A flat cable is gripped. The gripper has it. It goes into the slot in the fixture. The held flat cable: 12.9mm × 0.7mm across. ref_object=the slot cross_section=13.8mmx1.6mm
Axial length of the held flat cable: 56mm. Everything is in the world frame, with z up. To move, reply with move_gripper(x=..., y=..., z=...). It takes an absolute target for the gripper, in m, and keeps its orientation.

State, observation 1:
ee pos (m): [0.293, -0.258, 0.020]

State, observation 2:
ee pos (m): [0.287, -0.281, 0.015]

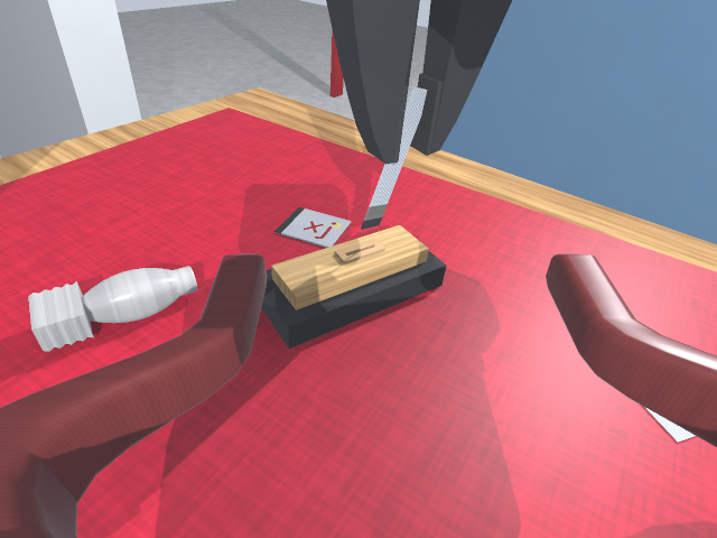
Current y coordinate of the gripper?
-0.281 m
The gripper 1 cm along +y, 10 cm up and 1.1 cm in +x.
move_gripper(x=0.298, y=-0.271, z=0.115)
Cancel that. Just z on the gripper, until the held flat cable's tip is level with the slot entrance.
move_gripper(x=0.287, y=-0.281, z=0.005)
